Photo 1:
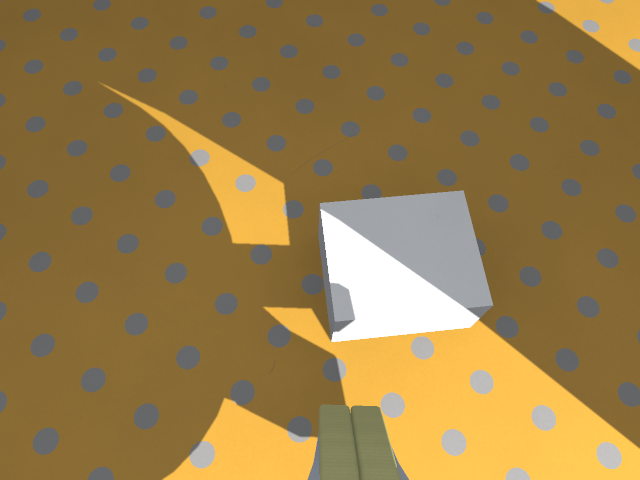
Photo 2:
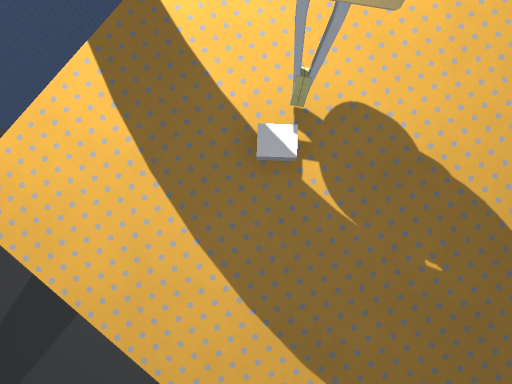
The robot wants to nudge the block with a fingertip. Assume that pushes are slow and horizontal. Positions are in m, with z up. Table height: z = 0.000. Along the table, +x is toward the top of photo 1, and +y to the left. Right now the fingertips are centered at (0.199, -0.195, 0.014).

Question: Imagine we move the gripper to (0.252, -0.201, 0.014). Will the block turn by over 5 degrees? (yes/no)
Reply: yes

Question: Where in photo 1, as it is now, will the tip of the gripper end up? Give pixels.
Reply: (362, 241)

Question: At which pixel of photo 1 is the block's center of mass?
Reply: (396, 266)
